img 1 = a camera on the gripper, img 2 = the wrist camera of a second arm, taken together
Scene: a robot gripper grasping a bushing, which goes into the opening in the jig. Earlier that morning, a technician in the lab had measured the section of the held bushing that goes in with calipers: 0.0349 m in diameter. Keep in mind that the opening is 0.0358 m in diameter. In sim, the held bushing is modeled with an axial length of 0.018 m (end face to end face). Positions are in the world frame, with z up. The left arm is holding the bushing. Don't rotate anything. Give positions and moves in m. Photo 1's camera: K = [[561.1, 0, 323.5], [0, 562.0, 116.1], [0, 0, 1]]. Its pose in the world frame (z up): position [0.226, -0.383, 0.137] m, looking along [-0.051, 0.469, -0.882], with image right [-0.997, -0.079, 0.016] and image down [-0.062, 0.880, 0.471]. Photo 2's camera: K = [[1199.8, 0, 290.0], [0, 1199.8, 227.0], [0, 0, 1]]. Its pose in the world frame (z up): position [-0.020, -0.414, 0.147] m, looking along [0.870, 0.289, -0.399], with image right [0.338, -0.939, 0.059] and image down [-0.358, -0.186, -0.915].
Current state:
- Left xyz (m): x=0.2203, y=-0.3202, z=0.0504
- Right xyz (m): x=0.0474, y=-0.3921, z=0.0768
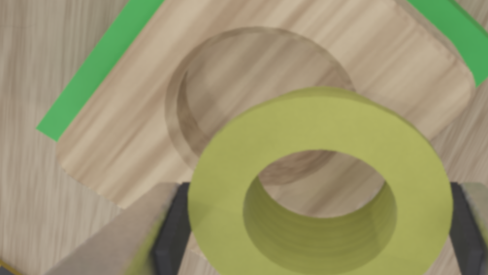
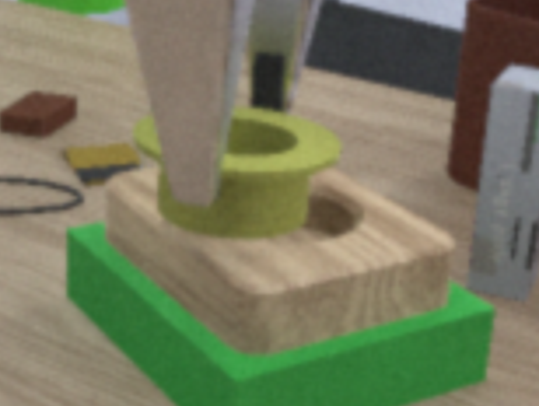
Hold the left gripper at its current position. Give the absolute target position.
x=0.2203, y=-0.3202, z=0.0504
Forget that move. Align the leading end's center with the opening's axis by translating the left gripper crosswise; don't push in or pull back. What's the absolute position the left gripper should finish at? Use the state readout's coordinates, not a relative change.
x=0.2330, y=-0.3281, z=0.0504
